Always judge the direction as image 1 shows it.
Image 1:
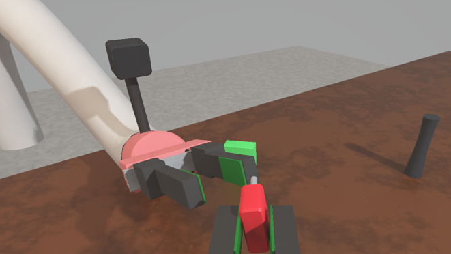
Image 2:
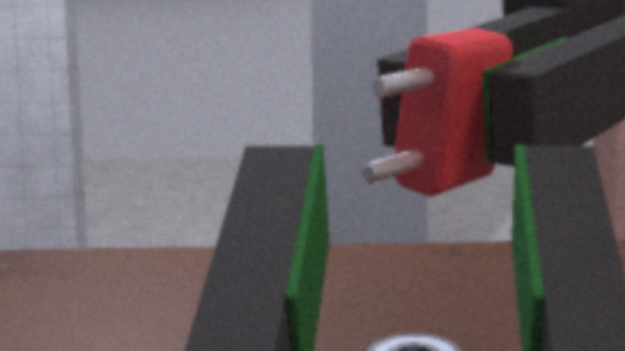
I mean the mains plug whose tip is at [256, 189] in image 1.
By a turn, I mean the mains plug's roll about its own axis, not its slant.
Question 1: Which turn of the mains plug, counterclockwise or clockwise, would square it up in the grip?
clockwise

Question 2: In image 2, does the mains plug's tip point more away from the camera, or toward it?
toward

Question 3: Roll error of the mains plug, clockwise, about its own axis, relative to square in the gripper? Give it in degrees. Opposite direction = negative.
-8
